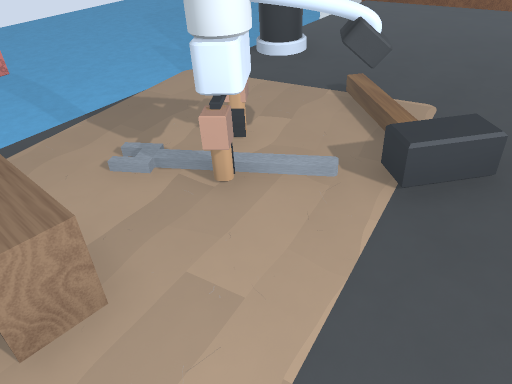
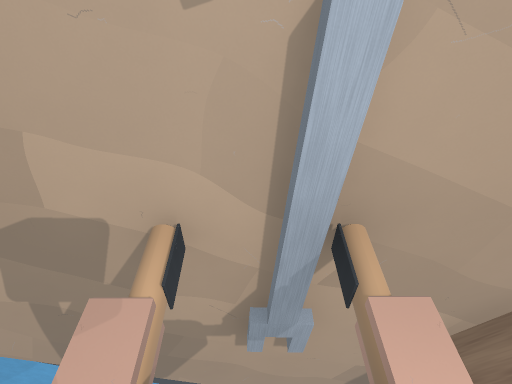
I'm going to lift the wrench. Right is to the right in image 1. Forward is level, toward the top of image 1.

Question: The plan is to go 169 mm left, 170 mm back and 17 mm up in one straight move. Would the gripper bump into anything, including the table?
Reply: Yes.
